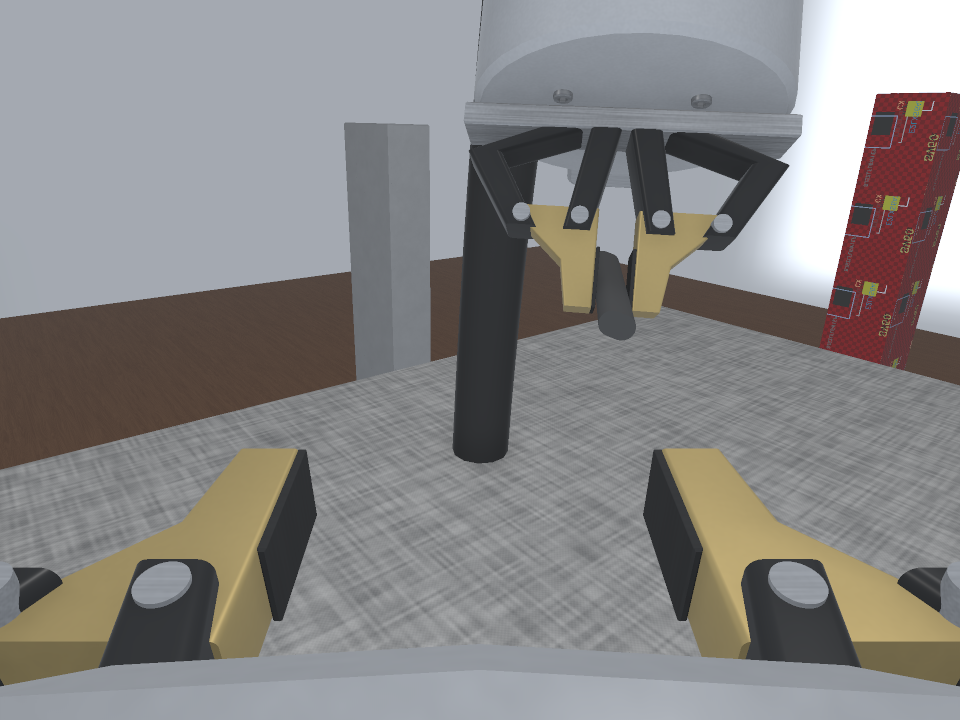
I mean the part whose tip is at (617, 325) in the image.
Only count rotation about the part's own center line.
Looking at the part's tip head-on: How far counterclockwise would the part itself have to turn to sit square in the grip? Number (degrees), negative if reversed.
18

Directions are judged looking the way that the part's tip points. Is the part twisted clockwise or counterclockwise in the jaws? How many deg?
counterclockwise, 18°

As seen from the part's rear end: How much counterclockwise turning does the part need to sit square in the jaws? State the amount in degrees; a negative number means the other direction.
-18

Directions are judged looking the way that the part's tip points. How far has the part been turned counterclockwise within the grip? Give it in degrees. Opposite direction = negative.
18

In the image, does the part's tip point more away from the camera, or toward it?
toward
